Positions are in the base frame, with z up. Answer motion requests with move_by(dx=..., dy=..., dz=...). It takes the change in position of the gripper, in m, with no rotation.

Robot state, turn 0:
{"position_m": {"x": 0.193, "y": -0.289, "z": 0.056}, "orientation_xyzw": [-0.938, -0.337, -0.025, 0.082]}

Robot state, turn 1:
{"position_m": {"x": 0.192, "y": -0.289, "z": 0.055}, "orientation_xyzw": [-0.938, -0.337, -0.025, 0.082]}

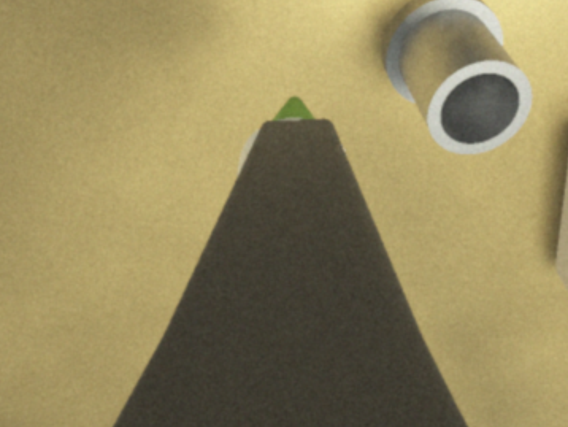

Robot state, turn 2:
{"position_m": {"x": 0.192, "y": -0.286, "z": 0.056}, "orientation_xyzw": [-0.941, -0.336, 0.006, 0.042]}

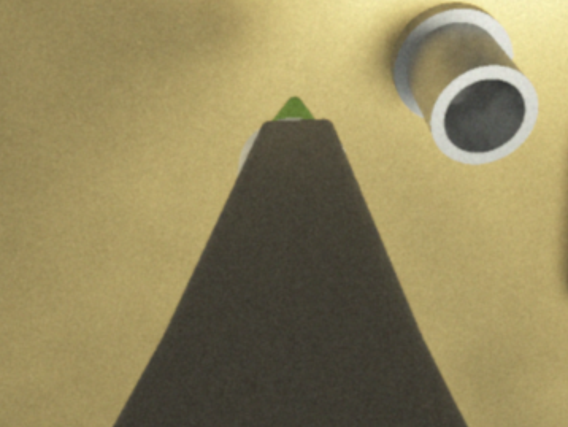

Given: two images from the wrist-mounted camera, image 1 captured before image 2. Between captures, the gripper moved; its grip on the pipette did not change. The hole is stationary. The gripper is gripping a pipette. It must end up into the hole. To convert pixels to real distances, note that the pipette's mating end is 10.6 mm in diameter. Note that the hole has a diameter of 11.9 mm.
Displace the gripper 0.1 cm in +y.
move_by(dx=0.000, dy=0.001, dz=0.000)

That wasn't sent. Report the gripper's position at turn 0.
{"x": 0.193, "y": -0.289, "z": 0.056}

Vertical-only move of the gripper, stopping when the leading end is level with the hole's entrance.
move_by(dx=0.000, dy=0.000, dz=-0.002)
